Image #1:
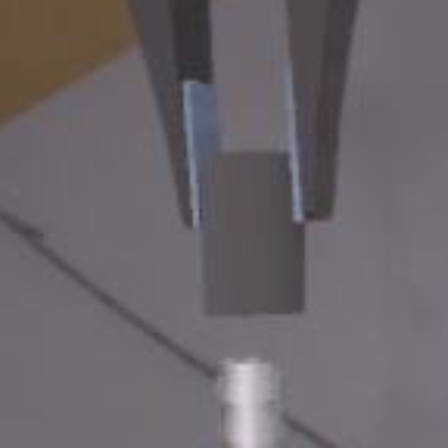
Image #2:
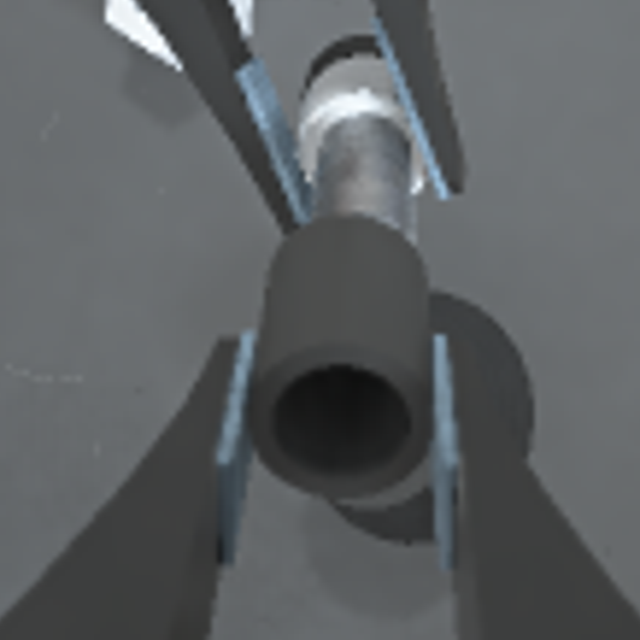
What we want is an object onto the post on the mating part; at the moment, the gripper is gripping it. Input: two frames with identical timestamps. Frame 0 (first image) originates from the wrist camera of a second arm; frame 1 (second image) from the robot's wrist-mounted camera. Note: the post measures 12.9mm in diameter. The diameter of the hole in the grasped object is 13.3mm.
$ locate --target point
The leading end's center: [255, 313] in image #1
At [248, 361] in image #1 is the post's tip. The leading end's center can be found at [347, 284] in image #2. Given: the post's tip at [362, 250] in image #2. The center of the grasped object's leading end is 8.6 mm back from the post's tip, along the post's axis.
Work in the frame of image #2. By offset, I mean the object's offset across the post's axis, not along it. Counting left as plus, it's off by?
1.7 mm
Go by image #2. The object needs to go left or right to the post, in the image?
Right
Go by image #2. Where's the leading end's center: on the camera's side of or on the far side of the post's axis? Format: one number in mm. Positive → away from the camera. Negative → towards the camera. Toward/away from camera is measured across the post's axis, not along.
0.0
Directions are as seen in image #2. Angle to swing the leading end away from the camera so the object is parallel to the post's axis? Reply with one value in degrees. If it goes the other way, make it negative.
1.7
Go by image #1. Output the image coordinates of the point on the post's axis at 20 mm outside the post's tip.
[244, 249]
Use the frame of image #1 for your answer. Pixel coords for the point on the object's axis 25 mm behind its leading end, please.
[251, 171]
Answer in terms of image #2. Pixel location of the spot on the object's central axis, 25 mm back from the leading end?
[341, 411]
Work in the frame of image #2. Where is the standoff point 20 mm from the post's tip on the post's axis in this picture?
[361, 335]
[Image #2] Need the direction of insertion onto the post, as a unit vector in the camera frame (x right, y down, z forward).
[0.01, -0.42, 0.91]
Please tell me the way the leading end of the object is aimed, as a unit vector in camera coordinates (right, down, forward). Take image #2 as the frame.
[0.02, -0.44, 0.90]
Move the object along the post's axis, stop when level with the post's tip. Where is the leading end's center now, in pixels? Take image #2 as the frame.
[348, 249]
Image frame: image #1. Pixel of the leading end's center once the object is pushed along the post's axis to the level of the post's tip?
[257, 361]
